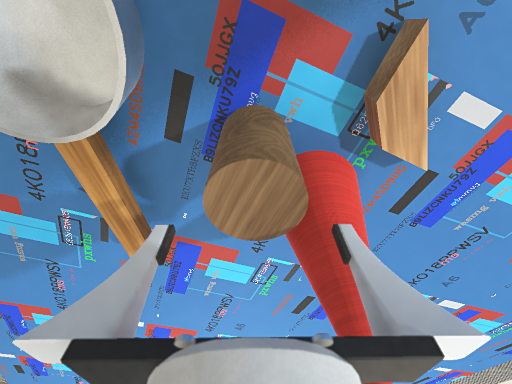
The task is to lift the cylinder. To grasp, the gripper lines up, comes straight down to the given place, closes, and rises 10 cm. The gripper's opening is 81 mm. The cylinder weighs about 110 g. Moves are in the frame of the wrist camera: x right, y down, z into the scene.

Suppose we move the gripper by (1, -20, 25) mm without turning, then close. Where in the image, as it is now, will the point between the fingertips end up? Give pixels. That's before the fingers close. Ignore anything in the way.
(256, 189)

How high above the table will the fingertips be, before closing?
57 mm

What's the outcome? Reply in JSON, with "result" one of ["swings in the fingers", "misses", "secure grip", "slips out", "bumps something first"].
{"result": "secure grip"}
